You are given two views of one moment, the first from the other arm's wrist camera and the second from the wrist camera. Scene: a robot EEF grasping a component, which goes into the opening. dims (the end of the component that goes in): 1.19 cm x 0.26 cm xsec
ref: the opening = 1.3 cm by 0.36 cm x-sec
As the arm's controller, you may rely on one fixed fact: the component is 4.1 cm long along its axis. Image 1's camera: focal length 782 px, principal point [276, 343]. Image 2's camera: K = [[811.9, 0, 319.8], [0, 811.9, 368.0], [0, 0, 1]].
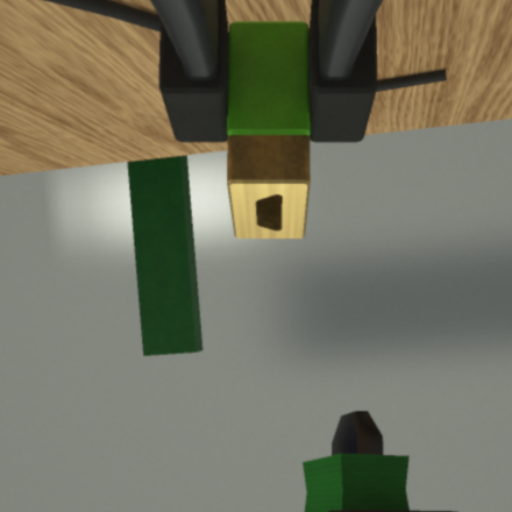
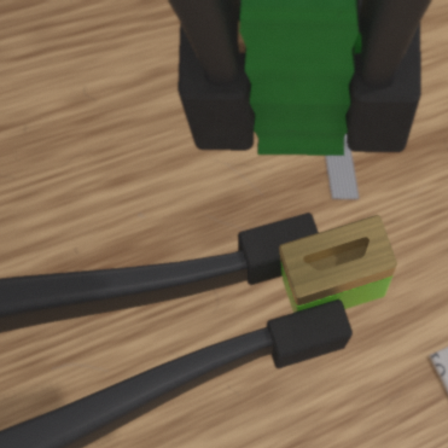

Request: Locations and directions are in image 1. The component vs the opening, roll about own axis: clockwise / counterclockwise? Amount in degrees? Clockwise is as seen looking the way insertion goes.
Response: 19° clockwise
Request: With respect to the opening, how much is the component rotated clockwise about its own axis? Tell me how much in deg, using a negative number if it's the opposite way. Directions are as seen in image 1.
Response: 19
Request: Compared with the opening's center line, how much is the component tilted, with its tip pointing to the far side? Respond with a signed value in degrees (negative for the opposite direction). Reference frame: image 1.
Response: 0
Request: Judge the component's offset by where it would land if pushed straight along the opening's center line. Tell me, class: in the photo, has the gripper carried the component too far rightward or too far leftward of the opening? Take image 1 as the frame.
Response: It has carried it too far rightward.
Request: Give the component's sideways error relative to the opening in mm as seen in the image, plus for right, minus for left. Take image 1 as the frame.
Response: +10.8 mm
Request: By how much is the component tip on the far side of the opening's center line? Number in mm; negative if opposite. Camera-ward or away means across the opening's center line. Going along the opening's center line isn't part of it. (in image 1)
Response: -3.0
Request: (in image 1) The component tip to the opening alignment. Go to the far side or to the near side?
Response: Far side
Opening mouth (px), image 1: [269, 213]
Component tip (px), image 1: [352, 413]
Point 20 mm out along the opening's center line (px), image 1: [268, 353]
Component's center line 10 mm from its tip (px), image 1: [354, 494]
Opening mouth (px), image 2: [338, 255]
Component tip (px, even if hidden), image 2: [301, 143]
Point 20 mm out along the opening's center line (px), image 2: [343, 219]
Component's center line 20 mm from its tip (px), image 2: [300, 76]
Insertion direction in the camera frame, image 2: [-0.02, 0.15, 0.99]
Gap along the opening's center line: 28.6 mm
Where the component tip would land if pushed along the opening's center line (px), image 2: [302, 208]
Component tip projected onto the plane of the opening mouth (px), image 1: [347, 203]
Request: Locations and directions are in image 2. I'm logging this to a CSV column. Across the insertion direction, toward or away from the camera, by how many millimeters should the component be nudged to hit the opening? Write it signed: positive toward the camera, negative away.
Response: 8.7
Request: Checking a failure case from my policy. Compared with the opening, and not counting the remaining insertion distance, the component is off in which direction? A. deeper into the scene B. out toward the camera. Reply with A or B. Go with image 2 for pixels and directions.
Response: A
